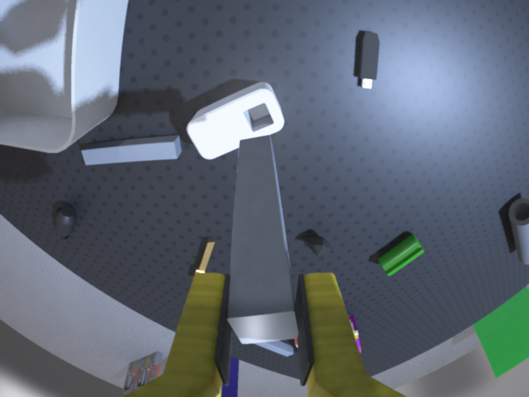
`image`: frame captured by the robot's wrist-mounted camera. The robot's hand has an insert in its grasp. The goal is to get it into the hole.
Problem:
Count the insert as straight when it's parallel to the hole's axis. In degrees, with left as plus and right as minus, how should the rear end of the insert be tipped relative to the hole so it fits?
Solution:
+2°
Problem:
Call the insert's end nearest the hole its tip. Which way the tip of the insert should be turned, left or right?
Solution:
It should be turned to the right.
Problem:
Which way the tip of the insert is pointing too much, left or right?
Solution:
It points too much to the left.
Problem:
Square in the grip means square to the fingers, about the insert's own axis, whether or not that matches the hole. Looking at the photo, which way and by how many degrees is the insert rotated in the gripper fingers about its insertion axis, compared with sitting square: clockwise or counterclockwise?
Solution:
counterclockwise, 10°
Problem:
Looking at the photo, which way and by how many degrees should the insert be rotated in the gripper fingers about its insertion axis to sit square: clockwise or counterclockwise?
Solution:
clockwise, 10°
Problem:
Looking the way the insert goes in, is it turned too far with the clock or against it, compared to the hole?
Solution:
With it
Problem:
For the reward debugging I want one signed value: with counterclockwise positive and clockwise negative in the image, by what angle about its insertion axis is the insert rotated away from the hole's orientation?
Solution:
-14°
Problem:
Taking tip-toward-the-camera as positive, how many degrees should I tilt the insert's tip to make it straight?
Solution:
-3 degrees
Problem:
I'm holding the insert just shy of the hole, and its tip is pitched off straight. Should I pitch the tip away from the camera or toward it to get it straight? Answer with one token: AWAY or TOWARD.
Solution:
AWAY
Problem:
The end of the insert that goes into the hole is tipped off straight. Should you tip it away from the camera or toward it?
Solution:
away
